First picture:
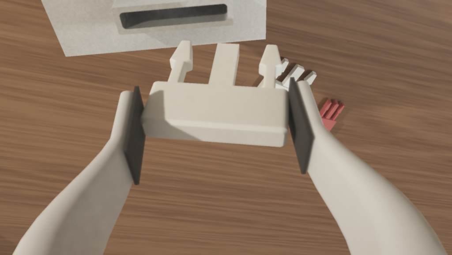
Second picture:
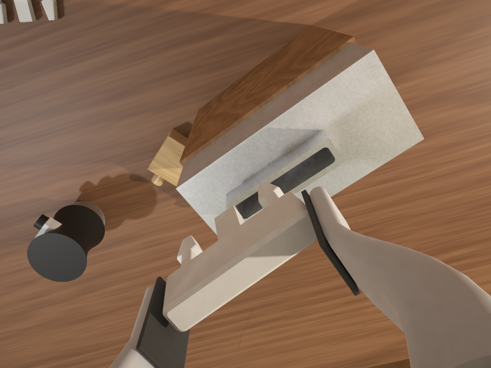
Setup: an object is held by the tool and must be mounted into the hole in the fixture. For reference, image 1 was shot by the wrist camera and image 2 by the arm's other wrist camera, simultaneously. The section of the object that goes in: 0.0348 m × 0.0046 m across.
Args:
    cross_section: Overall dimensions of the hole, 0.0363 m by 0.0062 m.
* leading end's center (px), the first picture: (228, 48)
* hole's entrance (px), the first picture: (174, 16)
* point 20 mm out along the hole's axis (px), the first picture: (171, 48)
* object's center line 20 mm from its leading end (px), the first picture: (220, 90)
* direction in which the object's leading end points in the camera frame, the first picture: [0.12, -0.75, 0.65]
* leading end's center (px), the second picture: (228, 216)
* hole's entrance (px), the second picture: (283, 184)
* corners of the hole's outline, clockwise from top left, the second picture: (232, 207), (326, 145), (336, 160), (243, 220)
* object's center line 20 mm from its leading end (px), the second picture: (235, 242)
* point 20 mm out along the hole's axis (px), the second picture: (291, 214)
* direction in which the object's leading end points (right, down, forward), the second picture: [-0.12, -0.25, 0.96]
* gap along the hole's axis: 1.23 cm
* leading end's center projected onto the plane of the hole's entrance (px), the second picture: (228, 198)
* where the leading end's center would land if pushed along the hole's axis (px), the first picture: (226, 29)
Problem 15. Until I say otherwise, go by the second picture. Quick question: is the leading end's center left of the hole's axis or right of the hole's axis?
left
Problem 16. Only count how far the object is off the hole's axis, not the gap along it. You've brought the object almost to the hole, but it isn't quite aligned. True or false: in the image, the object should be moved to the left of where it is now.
False
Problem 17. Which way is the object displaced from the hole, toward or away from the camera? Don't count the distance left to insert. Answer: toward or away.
away
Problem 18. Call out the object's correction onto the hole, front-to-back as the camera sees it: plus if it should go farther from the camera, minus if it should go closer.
-3.1 mm
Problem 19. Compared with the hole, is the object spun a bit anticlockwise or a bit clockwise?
clockwise
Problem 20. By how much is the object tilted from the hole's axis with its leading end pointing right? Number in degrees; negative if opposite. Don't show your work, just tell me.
-7
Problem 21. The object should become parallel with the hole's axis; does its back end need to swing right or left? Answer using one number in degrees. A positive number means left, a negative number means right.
7
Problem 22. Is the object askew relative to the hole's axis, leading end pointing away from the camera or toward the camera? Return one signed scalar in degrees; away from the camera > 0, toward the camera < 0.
9
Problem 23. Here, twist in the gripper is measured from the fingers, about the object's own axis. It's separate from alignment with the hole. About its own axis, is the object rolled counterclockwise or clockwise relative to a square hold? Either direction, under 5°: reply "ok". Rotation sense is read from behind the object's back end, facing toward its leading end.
ok
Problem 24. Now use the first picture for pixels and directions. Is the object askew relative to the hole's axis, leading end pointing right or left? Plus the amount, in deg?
10° right
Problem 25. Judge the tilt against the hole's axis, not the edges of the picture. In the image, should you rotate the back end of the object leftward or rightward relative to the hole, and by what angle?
Rightward, 10°
